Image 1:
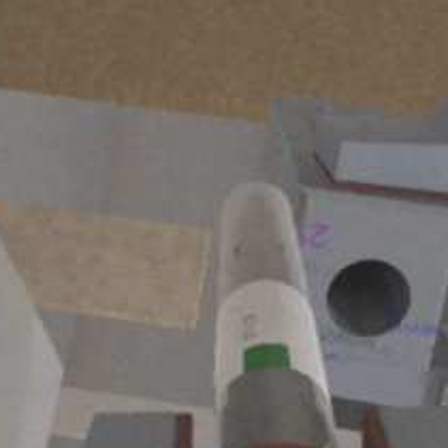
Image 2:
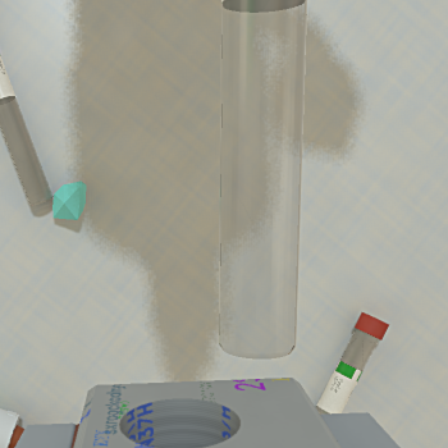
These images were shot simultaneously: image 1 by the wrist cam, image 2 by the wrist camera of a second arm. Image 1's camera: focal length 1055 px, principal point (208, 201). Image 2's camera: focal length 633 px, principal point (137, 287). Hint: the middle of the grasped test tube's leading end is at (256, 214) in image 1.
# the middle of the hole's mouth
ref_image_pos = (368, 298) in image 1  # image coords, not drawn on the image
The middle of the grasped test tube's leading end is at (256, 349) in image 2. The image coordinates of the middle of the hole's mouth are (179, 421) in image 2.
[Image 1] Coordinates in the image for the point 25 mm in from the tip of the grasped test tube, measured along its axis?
(260, 258)

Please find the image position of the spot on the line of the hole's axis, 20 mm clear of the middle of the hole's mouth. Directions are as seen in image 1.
(386, 346)

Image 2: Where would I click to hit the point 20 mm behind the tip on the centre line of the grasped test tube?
(259, 224)

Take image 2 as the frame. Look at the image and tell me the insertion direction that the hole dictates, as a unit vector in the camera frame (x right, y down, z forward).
[0.05, 0.98, 0.21]

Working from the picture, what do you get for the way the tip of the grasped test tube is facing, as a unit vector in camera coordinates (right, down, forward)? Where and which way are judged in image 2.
[0.01, 0.98, 0.18]

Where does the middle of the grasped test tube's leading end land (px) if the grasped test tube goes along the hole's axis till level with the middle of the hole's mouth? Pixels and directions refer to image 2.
(256, 359)

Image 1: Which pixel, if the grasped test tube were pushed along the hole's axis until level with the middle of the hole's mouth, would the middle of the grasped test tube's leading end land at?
(256, 211)

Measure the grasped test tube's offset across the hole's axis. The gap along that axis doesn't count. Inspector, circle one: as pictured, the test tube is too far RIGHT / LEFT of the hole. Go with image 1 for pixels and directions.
Left

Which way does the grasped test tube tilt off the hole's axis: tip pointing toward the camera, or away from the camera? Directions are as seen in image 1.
away

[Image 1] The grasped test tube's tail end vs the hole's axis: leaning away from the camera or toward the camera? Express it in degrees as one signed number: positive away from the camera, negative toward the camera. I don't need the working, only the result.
-2

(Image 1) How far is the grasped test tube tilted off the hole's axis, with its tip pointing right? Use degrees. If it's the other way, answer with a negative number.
1

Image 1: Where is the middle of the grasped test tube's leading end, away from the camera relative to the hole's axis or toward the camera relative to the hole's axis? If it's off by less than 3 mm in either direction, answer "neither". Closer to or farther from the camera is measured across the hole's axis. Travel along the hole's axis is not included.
toward

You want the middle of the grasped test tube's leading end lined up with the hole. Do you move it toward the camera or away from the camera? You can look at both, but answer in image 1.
away
